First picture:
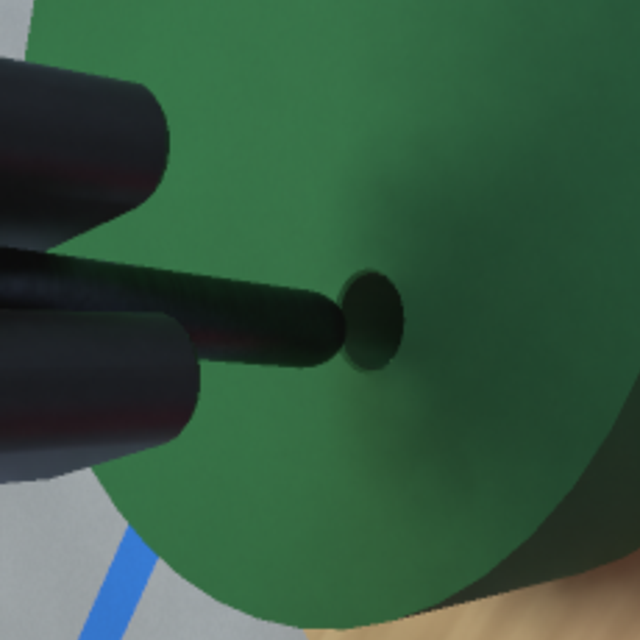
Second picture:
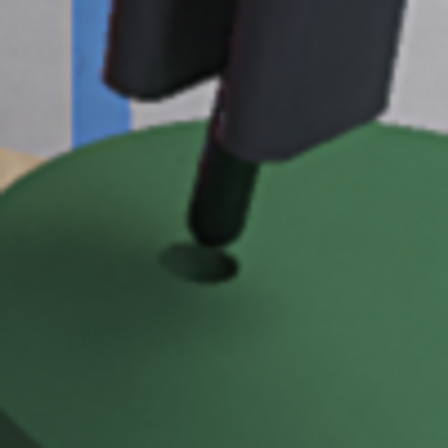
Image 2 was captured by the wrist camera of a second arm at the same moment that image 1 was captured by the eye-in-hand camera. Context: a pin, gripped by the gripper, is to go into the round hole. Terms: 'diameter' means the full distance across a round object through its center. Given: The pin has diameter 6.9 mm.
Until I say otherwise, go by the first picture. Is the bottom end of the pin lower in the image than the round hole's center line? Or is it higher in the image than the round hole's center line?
Lower
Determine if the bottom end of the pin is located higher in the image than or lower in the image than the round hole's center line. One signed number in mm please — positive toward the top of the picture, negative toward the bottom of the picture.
-1.1
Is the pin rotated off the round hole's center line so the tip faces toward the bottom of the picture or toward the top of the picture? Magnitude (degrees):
5° down
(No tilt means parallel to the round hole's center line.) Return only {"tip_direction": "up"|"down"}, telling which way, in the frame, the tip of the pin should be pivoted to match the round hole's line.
{"tip_direction": "up"}
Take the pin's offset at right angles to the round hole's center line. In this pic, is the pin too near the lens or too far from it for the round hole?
Too far
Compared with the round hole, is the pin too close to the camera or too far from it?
Too far
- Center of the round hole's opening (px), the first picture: (367, 321)
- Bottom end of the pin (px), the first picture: (338, 332)
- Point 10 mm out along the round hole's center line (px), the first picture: (262, 319)
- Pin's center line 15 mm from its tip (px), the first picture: (166, 313)
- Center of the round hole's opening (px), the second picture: (199, 262)
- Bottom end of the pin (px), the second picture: (209, 242)
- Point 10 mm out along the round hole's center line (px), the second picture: (210, 186)
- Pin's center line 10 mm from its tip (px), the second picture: (227, 171)
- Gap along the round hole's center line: 1.5 mm
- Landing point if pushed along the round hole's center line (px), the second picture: (208, 253)
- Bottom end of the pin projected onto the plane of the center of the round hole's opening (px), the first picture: (352, 333)
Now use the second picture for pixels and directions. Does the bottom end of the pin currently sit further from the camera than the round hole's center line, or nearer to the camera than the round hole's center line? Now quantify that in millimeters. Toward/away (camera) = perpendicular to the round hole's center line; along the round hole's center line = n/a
2.1 mm further
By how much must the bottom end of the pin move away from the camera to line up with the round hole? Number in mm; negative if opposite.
-2.1
